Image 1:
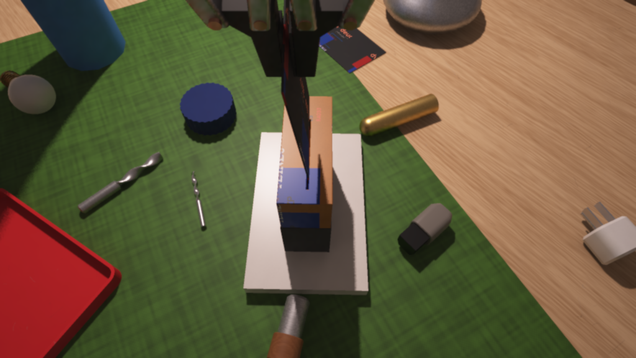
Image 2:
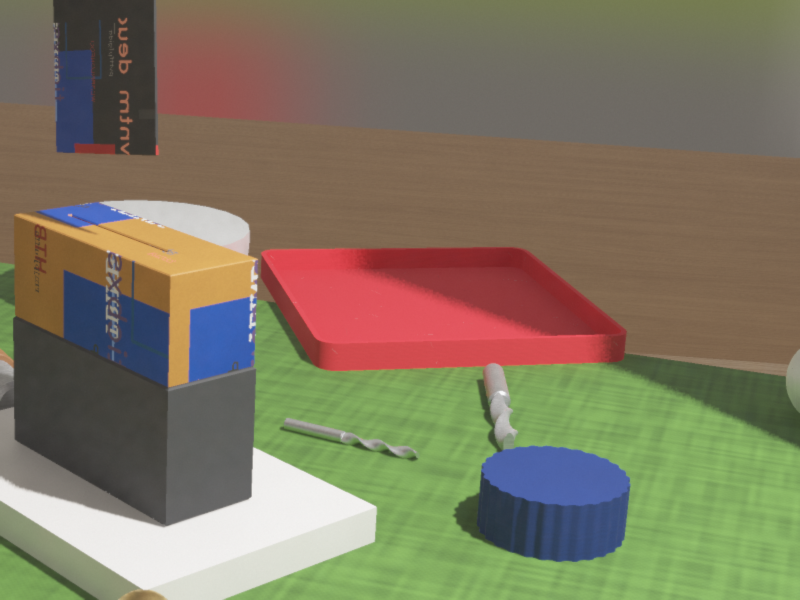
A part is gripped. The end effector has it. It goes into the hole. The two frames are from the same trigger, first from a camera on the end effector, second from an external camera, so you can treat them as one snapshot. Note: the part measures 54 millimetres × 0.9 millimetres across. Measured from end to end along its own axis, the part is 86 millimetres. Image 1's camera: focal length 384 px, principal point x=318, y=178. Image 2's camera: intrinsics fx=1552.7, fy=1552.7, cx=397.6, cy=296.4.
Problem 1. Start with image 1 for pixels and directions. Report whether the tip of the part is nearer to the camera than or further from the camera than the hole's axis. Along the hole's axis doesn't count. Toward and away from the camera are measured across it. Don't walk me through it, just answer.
Nearer
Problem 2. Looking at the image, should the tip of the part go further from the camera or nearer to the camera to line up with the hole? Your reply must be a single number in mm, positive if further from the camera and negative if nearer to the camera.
+6.1
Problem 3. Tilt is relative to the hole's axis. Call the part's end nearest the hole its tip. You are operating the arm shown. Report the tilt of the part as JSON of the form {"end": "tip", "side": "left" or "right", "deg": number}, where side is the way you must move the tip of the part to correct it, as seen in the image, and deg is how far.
{"end": "tip", "side": "left", "deg": 5.5}
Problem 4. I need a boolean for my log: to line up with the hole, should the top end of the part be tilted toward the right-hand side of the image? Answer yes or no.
yes
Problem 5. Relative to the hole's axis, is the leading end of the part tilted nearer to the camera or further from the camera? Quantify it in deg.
9.3° further
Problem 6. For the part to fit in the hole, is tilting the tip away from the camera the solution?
No
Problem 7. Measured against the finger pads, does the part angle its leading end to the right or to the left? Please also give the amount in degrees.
4.9° right
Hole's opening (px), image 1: x=308, y=152
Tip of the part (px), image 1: x=308, y=136
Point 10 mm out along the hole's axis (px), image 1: x=308, y=143
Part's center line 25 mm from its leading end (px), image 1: x=303, y=114
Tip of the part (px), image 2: x=105, y=154
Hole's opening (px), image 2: x=117, y=232
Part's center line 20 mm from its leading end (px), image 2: x=104, y=91
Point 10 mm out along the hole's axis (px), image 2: x=117, y=202
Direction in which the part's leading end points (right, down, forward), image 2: [0.00, 0.99, 0.11]
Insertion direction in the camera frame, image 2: [-0.06, 0.96, 0.29]
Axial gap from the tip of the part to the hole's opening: 24.8 mm
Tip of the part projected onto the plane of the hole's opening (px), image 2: x=105, y=228
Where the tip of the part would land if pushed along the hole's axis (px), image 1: x=309, y=160
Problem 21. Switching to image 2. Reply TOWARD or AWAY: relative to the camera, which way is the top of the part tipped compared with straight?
AWAY
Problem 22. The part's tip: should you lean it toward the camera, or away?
away
